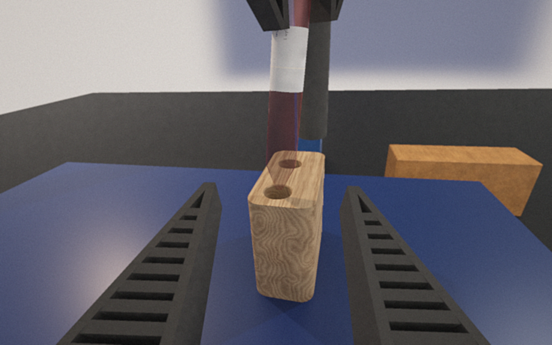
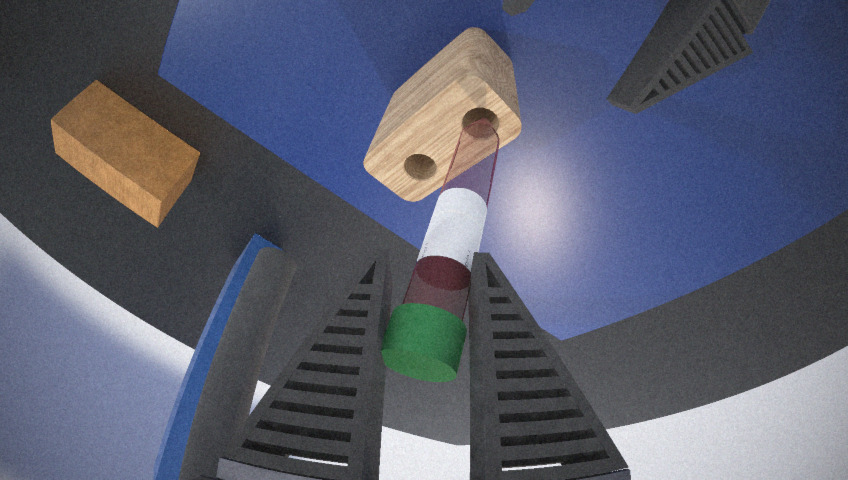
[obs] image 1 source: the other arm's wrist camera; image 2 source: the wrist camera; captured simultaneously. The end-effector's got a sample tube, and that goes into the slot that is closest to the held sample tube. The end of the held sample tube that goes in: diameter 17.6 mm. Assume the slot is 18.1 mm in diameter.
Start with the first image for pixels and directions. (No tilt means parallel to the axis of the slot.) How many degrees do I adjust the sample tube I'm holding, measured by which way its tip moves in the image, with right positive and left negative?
6°
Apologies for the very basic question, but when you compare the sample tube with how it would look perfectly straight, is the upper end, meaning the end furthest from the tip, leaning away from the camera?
Yes
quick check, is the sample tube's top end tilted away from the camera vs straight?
yes
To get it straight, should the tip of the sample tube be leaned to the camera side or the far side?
Lean it 3° to the far side.
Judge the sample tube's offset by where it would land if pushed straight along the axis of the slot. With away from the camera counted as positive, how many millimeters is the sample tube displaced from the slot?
-4.4 mm
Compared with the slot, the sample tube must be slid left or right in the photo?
Left
